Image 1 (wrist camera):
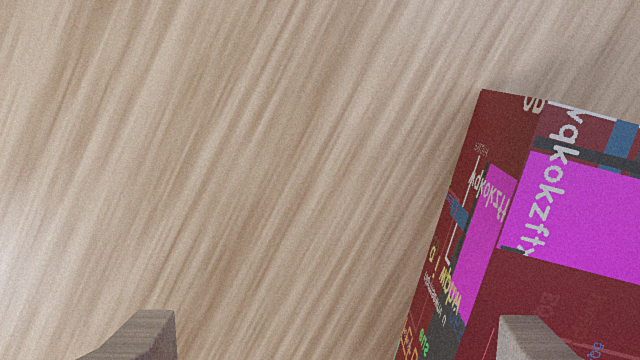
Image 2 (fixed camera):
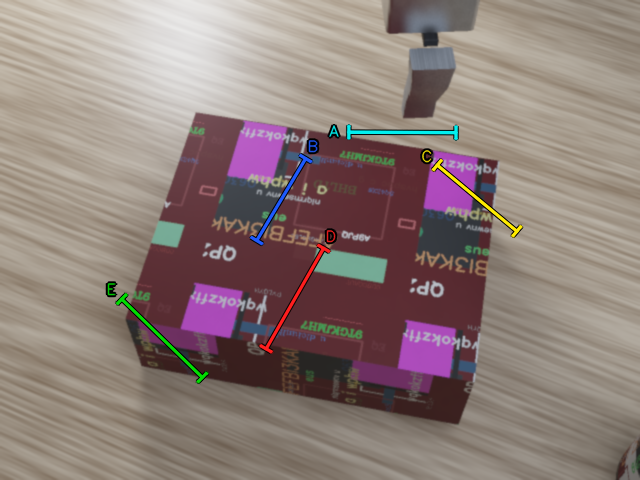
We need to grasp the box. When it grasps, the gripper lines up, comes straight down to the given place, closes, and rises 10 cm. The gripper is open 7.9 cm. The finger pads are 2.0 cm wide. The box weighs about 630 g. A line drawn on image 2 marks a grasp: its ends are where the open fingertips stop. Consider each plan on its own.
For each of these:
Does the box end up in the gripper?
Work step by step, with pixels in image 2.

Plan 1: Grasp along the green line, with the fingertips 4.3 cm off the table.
Open fingertips: (121, 299) and (202, 377)
Way in: clear.
The fingers overlap it by 2.6 cm from their tips.
They meet a corner or a slope.
That's too steep for friction to hold.
Answer: No

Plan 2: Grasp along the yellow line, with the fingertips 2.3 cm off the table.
Open fingertips: (437, 165) and (516, 231)
Way in: clear.
The fingers overlap it by 4.6 cm from their tips.
They meet a corner or a slope.
That's too steep for friction to hold.
Answer: No
